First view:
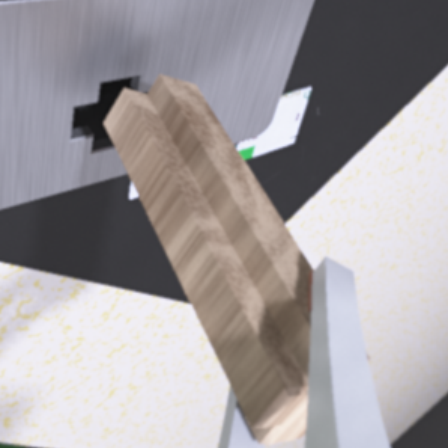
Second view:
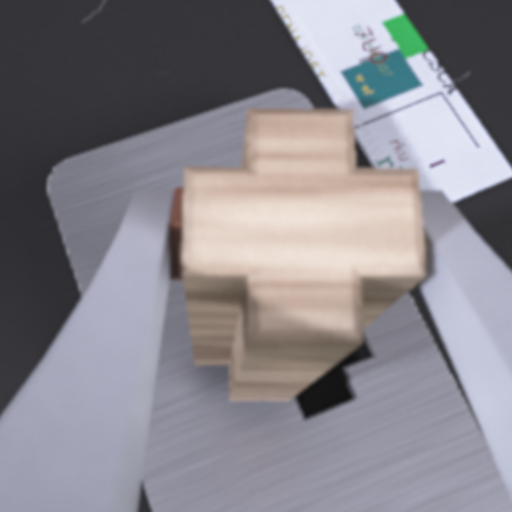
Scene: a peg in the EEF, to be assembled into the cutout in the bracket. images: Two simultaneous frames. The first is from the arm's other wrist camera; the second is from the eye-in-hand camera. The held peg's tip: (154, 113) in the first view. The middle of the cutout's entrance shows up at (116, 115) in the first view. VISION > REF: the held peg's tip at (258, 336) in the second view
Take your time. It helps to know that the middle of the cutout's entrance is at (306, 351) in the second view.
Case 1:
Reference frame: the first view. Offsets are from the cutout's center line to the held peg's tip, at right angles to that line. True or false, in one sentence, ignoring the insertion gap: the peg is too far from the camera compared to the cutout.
False, it is not too far from the camera.

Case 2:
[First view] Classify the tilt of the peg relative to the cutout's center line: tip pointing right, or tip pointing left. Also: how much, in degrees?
7.0° right

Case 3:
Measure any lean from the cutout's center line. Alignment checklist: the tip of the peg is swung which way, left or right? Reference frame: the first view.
right

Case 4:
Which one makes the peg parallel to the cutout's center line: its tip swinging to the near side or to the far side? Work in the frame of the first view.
Near side

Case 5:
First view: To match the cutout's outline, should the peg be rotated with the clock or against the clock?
against

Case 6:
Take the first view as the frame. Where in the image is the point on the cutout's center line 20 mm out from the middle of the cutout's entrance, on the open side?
(148, 156)

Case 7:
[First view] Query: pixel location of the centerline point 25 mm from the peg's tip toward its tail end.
(184, 168)

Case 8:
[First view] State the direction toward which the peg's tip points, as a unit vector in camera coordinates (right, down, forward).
[-0.50, -0.66, 0.56]

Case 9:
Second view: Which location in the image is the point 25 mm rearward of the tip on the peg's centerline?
(264, 319)

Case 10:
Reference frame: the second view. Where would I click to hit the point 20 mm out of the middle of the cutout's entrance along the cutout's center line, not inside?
(313, 323)

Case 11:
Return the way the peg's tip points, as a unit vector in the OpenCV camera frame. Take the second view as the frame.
[-0.02, 0.33, 0.94]

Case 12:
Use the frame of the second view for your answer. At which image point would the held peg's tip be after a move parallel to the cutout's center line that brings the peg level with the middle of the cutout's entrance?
(256, 354)

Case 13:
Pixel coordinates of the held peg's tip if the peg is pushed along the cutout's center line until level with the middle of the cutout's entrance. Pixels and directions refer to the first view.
(131, 85)
